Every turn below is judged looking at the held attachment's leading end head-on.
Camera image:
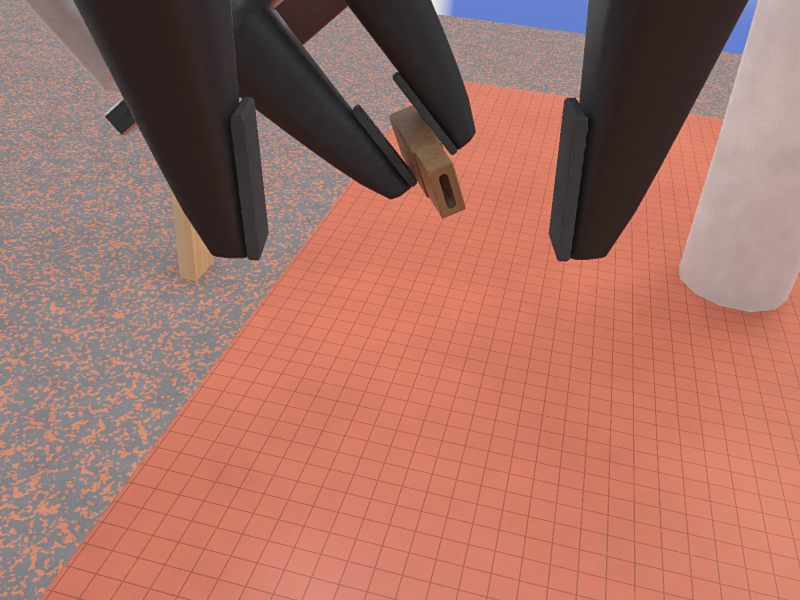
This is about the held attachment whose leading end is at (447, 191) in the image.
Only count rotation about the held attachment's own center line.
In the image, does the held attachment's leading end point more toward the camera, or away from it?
Toward
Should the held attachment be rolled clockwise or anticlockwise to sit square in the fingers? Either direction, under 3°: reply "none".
Anticlockwise
